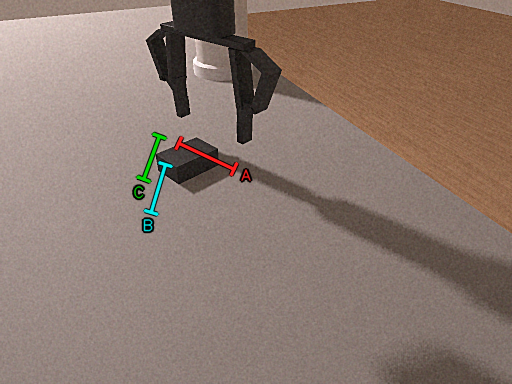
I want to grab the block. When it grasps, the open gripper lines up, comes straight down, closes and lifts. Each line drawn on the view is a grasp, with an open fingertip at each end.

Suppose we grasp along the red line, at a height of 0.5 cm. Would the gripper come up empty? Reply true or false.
false
